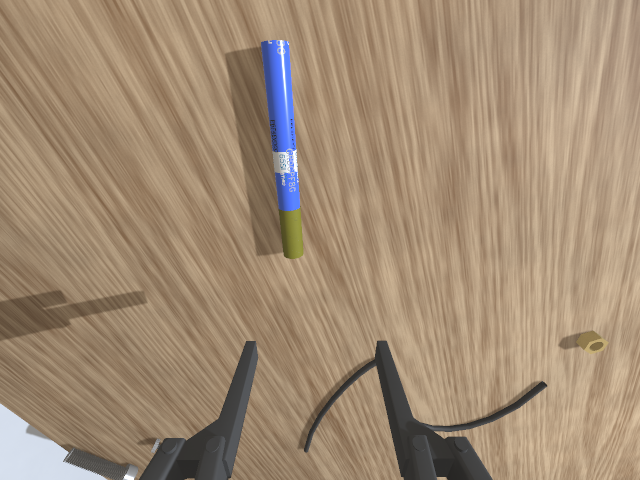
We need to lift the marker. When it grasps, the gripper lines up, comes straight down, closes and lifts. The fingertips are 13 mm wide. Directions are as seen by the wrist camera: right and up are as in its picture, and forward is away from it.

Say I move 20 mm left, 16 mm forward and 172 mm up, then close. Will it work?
Yes.

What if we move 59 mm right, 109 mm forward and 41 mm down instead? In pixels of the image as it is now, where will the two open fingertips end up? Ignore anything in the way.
(349, 347) and (416, 347)

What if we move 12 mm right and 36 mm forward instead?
(288, 327) and (382, 327)

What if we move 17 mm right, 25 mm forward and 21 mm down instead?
(293, 367) and (394, 367)

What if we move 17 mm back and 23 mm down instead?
(248, 415) and (383, 415)
